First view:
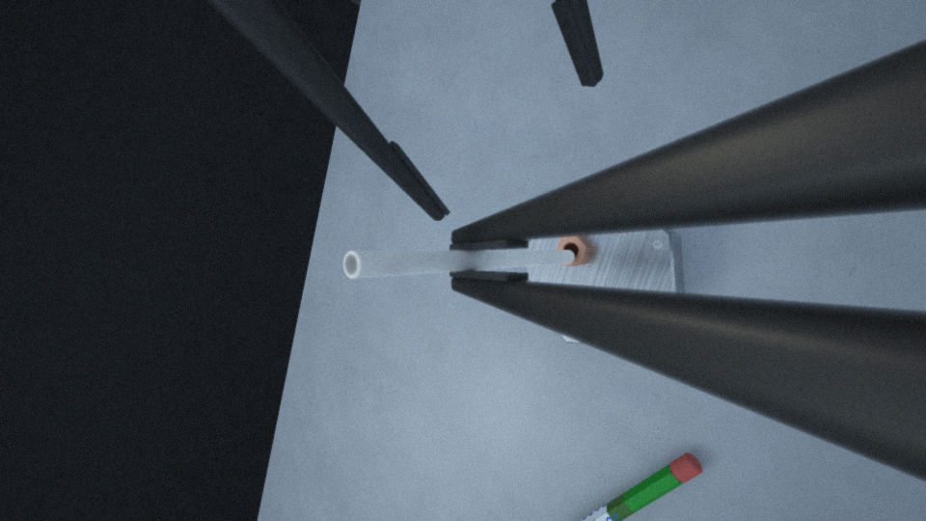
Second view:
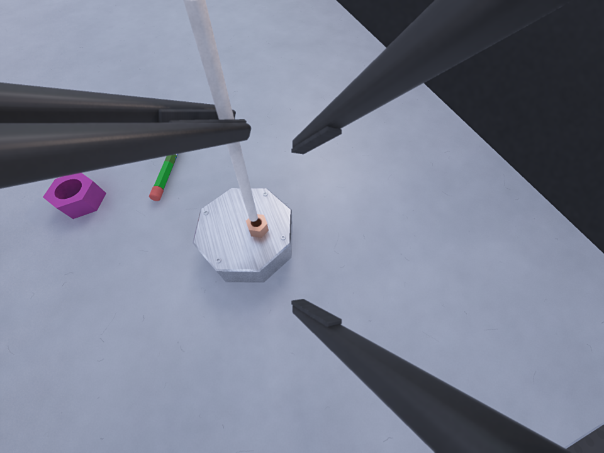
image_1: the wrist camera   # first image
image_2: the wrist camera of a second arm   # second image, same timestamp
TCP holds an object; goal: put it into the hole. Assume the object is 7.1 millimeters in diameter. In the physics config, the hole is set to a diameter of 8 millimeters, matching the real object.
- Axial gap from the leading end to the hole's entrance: 3.0 mm
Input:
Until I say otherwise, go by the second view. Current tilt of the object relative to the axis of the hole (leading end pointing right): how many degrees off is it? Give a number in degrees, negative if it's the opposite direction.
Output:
-1
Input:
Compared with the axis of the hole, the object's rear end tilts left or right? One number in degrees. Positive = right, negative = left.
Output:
1
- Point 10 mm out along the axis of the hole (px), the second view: [254, 215]
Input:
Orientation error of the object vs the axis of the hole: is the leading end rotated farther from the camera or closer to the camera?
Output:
Closer
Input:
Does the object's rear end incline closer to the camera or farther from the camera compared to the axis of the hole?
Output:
Farther
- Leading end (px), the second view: [253, 217]
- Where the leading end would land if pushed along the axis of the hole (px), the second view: [254, 219]
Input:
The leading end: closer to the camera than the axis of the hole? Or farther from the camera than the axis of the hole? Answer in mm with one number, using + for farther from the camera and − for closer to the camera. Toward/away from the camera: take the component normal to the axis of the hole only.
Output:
3.1
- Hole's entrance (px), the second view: [256, 222]
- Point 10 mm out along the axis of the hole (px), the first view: [562, 250]
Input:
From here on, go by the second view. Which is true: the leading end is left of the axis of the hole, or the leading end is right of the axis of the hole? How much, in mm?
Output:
1.2 mm left
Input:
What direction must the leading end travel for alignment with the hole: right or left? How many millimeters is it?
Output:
1.2 mm right
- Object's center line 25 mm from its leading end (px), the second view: [248, 198]
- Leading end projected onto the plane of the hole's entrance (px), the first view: [570, 256]
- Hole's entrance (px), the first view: [570, 250]
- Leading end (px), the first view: [568, 256]
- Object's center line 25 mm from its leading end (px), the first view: [546, 257]
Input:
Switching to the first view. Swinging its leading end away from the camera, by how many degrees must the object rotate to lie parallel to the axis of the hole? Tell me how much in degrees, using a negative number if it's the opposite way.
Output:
1
